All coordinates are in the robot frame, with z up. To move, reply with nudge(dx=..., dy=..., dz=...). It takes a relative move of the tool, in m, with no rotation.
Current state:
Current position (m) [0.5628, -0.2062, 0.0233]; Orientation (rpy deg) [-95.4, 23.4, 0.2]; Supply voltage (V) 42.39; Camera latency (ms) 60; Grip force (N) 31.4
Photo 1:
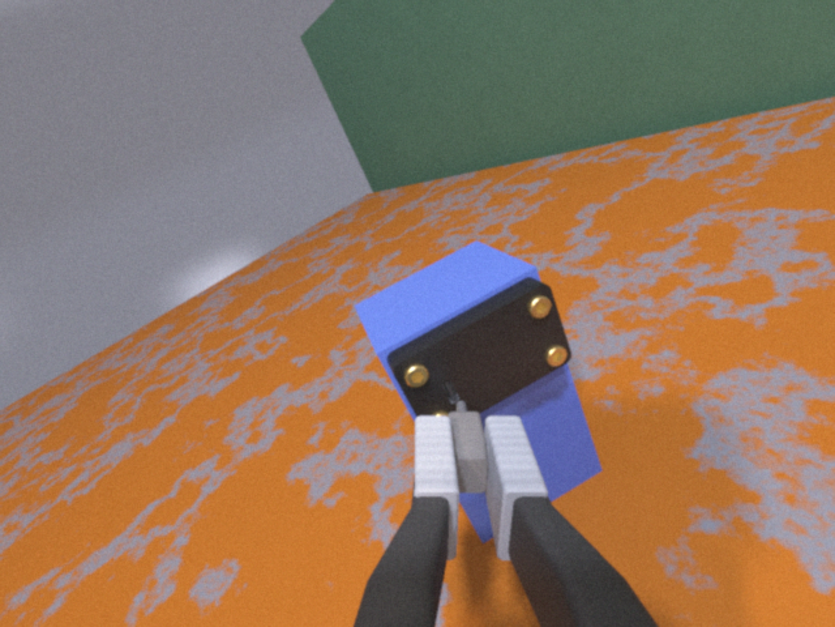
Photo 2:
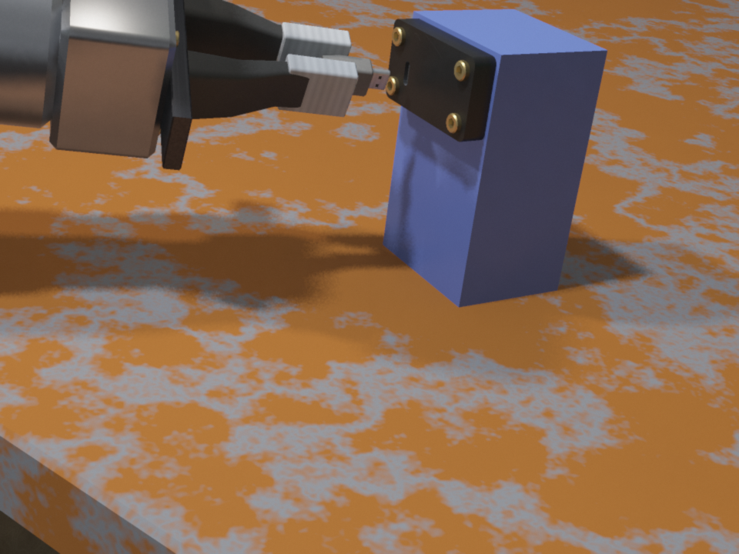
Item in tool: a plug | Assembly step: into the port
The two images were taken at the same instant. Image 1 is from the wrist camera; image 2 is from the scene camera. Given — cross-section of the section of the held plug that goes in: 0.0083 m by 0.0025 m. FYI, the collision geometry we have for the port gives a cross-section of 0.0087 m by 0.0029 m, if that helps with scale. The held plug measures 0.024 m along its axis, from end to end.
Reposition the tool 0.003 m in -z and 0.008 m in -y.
nudge(dx=0.0000, dy=-0.0080, dz=-0.0030)
